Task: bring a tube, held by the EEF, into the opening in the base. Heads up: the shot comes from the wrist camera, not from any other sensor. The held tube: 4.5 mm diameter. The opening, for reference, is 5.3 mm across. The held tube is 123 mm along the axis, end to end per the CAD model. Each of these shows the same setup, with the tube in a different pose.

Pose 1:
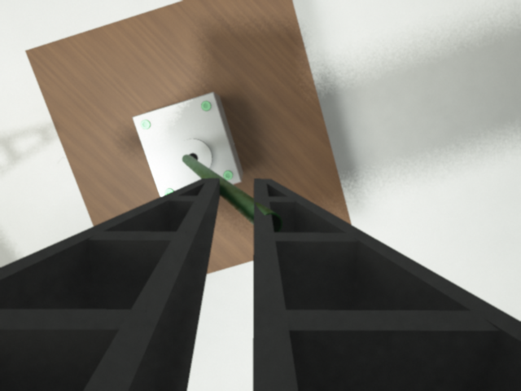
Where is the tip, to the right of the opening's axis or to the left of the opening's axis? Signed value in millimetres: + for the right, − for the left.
0.1
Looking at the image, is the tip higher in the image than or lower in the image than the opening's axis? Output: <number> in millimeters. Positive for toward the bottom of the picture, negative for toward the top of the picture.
-1.4
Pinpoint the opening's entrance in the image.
(192, 158)

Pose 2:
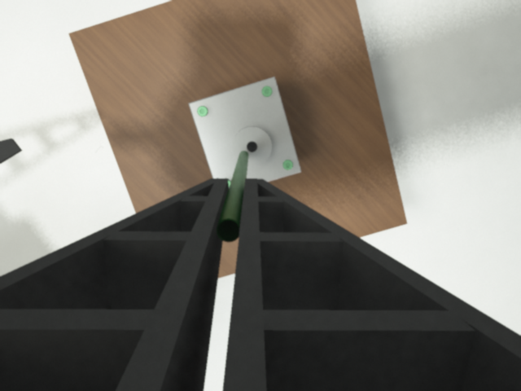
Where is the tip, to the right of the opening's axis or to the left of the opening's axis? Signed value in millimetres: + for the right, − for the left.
-3.8
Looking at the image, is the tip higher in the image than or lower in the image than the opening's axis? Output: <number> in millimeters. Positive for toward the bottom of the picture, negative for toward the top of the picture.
3.4
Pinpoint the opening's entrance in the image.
(252, 146)
